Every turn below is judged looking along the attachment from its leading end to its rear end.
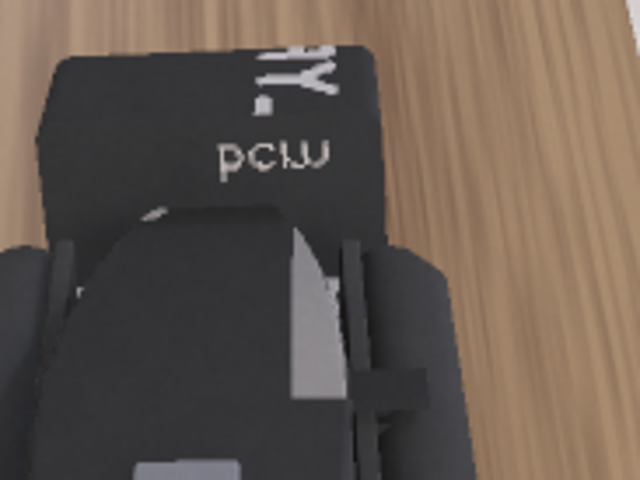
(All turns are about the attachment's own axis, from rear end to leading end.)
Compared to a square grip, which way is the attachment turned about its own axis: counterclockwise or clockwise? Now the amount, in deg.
4° clockwise

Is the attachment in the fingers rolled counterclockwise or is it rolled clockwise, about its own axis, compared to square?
Clockwise
